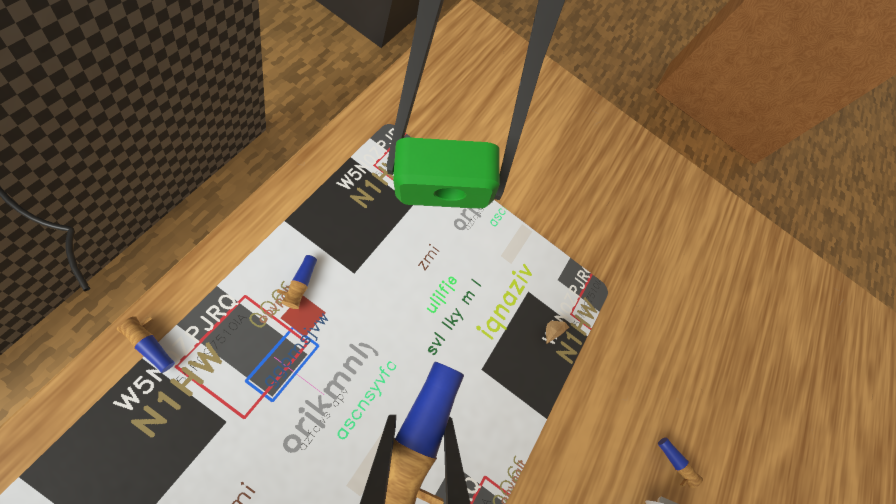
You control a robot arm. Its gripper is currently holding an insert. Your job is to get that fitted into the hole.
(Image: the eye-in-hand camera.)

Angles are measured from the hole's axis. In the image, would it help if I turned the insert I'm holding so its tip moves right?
No

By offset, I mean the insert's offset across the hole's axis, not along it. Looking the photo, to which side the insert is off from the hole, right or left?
Right
